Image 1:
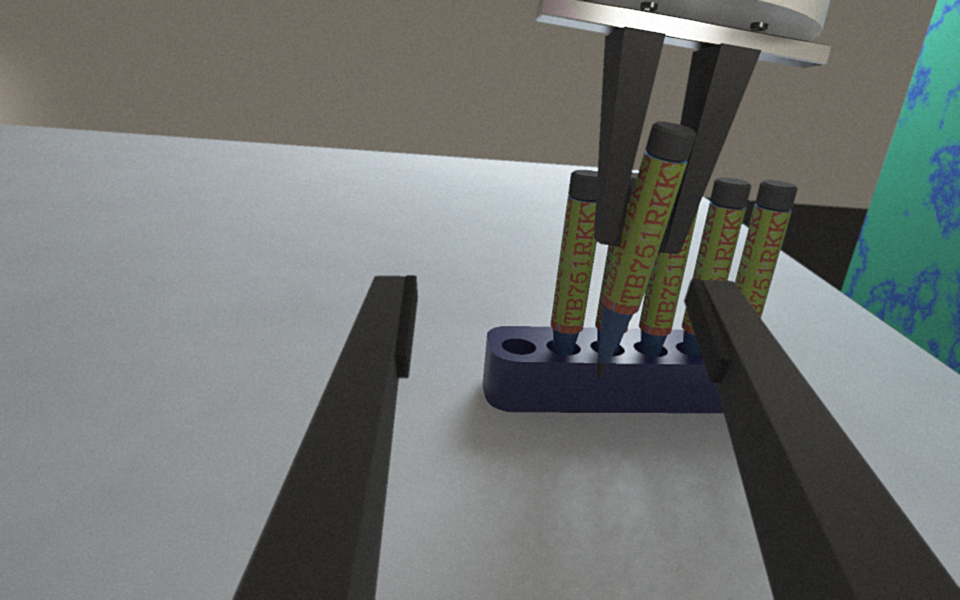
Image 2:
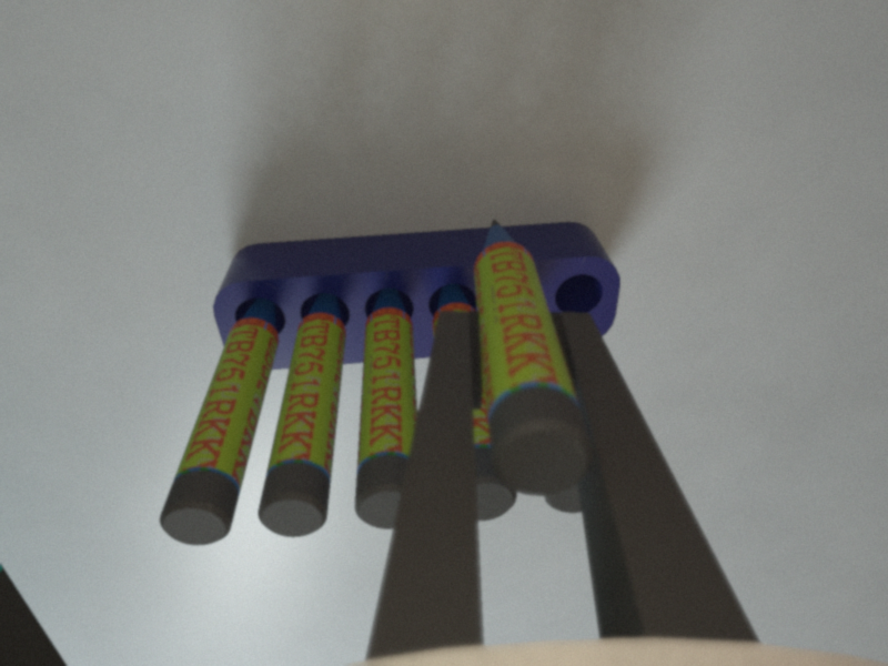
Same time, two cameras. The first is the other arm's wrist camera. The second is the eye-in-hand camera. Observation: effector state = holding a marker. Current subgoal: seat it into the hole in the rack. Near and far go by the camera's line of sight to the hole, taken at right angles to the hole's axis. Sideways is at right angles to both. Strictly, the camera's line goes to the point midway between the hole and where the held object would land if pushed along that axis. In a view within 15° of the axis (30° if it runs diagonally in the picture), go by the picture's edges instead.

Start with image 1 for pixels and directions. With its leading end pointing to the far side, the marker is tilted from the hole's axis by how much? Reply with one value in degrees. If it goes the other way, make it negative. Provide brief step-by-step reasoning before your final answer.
If it were straight, the marker would be seen about 61° from end-on
It's seen about 58° from end-on
Its tail end leans 61 - 58 = 3° to the near side, so its leading end points to the far side
Answer: 3
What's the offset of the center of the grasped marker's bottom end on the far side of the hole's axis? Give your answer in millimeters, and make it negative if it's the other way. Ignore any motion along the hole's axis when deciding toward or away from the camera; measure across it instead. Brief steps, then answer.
Image 1: leading end at [597, 377], hole at [518, 346]
Image 2: leading end at [494, 221], hole at [578, 295]
Let g be the gap along the axis, d the offset away from image 1's camera, and s the offset to the right in image 1
s ≈ 32.7 mm
In image 1 it looks -8.3 mm out along the axis: 0.89 g + 0.45 d - 0.03 s = -8.3
In image 2 it looks -11.7 mm across the axis (right is positive): -0.68 d - 0.73 s = -11.7
Solving: g = 0.8 mm, d = -17.9 mm
Answer: -17.9
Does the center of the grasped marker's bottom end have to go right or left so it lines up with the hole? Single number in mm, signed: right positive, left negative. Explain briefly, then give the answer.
Leading end at [597, 377], hole at [518, 346]
Gap along the axis ≈ 1.1 mm
Pushed straight in, it lands at [597, 380]
Its miss has a component of 82.3 px right
Scale that way ≈ 2.52 px/mm
Offset = 82.3 / 2.52 = 32.7 mm
Answer: -32.7
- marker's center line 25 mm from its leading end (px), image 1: [614, 322]
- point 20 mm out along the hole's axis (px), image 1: [523, 302]
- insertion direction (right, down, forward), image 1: [-0.08, 0.92, 0.39]
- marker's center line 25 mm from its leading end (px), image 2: [501, 257]
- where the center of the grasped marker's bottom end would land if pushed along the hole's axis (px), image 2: [493, 220]
